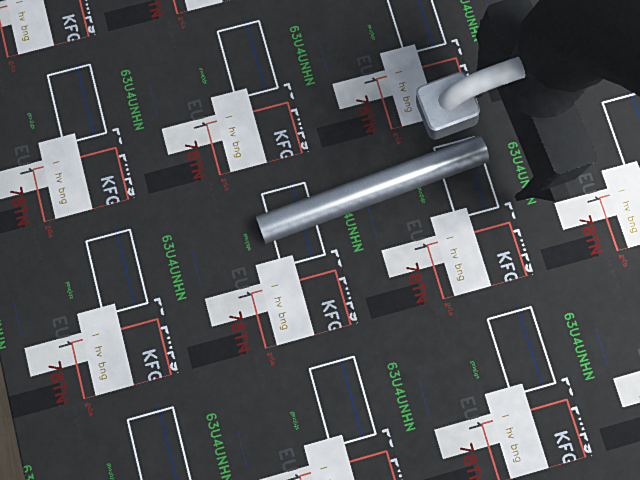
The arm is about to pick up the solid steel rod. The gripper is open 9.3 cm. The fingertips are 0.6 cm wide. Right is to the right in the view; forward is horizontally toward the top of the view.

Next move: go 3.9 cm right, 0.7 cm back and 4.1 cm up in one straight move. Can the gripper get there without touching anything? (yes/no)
yes
